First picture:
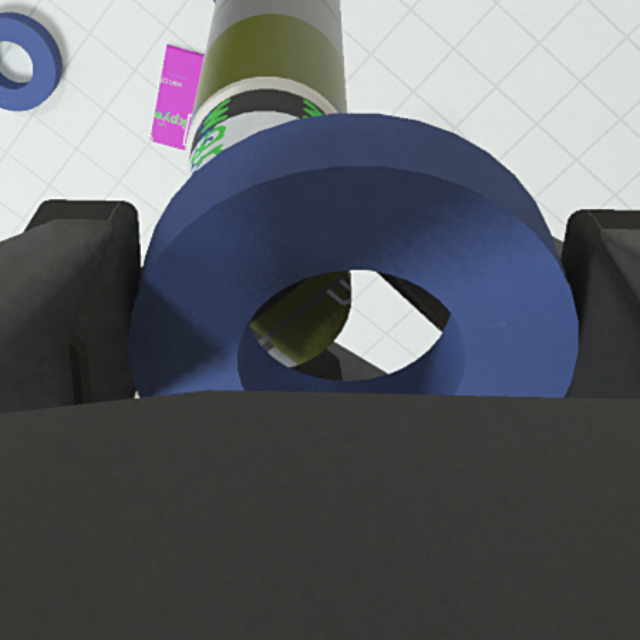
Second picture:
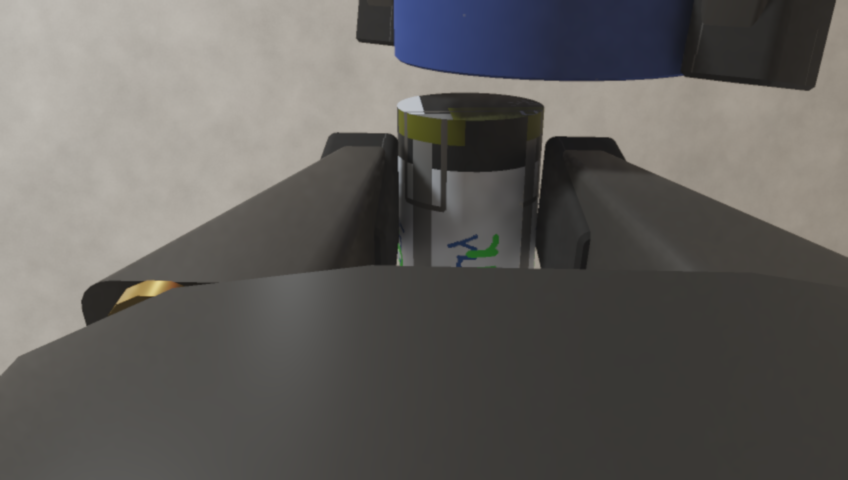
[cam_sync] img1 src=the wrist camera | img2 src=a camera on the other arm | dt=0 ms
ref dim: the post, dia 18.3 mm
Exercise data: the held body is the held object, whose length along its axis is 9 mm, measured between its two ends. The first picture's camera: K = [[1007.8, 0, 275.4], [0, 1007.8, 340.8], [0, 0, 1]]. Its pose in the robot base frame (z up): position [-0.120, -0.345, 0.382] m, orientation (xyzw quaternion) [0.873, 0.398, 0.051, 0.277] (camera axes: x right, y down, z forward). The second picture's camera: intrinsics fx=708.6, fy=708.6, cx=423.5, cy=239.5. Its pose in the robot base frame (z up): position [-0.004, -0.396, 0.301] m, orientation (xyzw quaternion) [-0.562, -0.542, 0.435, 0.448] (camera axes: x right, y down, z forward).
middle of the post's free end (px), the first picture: (257, 299)
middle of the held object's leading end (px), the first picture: (347, 301)
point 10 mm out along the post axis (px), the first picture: (253, 364)
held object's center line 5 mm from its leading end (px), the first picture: (349, 335)
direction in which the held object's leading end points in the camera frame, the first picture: [0.03, -0.62, 0.78]
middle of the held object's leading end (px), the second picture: (550, 57)
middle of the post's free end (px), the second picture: (470, 105)
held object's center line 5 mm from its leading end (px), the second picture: (553, 13)
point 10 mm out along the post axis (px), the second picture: (472, 21)
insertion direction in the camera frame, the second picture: [0.00, 0.93, 0.37]
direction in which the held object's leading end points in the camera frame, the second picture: [0.00, 0.93, 0.37]
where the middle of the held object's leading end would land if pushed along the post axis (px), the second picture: (546, 108)
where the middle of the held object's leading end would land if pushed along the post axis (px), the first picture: (345, 262)

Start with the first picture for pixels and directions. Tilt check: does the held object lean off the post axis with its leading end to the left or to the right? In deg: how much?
0 degrees

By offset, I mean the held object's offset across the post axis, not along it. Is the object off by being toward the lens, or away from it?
Toward the lens, 4 mm.

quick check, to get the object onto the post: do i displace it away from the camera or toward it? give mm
away from the camera, 4 mm

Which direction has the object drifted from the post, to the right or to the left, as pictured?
It has drifted to the right.

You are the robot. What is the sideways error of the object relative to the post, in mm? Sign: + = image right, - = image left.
+8 mm

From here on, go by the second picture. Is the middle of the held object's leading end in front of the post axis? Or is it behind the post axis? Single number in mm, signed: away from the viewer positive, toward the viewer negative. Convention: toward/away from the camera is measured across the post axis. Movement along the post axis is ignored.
-1
